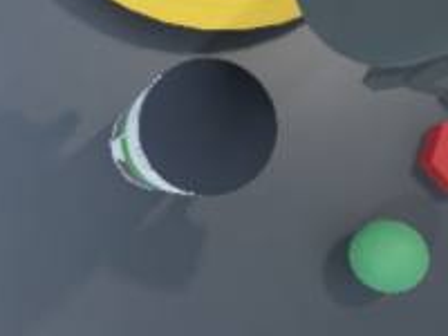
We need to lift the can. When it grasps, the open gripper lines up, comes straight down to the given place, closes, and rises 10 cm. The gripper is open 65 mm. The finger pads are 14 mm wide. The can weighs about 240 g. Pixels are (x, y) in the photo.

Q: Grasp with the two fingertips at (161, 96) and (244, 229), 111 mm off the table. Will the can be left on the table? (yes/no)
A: yes
